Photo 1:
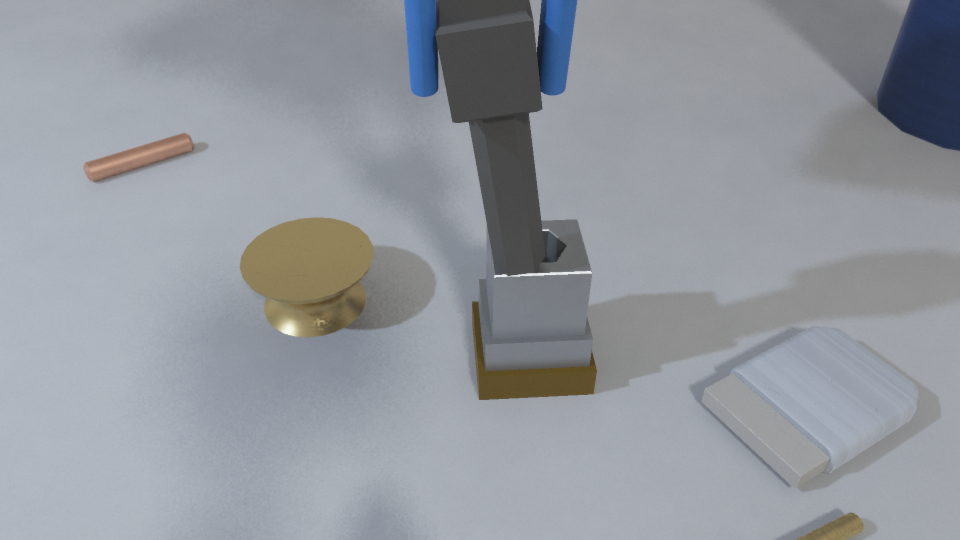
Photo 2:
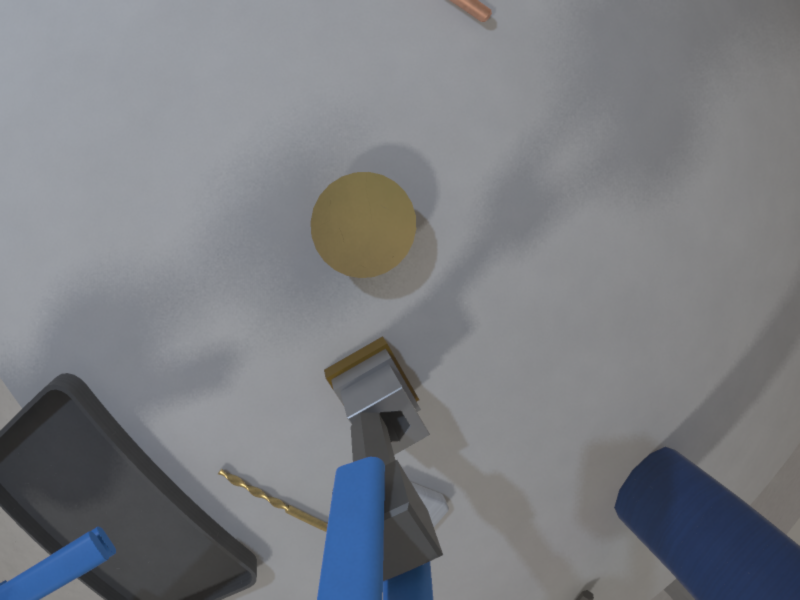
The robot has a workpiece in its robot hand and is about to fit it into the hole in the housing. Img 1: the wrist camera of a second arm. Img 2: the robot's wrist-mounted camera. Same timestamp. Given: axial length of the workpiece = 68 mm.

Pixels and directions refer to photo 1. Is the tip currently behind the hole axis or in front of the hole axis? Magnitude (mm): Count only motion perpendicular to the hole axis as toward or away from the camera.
7.2 mm in front
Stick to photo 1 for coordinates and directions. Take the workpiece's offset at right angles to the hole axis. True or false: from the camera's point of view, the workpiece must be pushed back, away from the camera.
True
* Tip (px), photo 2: (368, 427)
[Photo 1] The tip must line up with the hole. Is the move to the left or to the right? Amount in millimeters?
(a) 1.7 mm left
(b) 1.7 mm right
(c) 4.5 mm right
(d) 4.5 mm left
c
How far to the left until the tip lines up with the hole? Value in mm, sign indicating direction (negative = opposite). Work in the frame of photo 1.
-4.5
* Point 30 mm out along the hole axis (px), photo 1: (544, 146)
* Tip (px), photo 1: (519, 258)
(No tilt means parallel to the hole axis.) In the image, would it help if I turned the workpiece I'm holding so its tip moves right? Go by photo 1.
No
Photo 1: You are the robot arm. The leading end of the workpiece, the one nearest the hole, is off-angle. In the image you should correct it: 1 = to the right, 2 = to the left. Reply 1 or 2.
2
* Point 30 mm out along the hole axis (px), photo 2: (411, 474)
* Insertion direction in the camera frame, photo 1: [0.00, 0.77, 0.64]
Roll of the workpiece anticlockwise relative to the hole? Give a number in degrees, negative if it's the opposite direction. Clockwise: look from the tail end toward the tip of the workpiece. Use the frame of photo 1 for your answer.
-2
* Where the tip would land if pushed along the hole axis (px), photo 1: (519, 262)
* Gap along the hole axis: 1.1 mm
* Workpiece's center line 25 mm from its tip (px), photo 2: (374, 459)
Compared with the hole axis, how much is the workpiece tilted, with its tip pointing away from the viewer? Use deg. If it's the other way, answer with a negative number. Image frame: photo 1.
4
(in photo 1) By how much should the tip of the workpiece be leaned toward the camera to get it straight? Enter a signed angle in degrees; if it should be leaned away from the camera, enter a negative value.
4°
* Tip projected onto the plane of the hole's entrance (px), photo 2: (368, 425)
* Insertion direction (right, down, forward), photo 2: [-0.22, -0.24, 0.94]
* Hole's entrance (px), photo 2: (390, 427)
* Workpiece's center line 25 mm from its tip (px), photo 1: (507, 180)
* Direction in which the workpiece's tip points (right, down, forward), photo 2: [-0.12, -0.13, 0.98]
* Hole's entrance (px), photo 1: (537, 245)
